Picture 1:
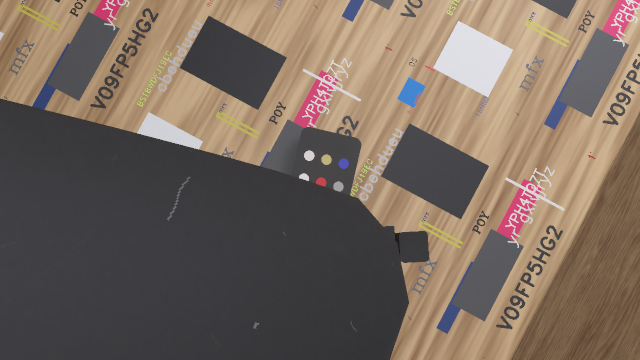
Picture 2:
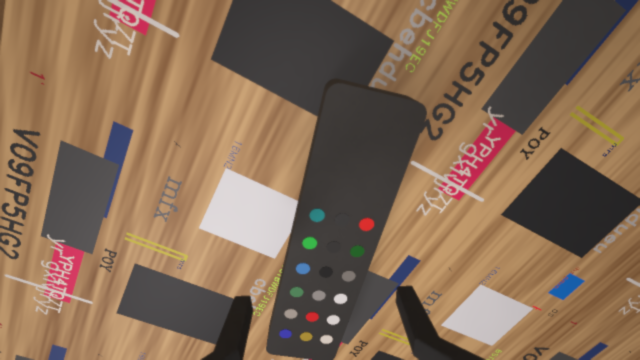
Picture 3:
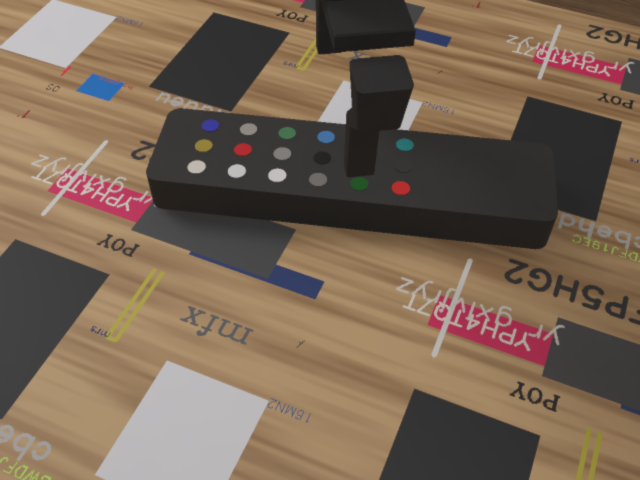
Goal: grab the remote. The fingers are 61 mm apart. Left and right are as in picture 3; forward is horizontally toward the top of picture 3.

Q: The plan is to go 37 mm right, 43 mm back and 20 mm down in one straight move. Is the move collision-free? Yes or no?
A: Yes
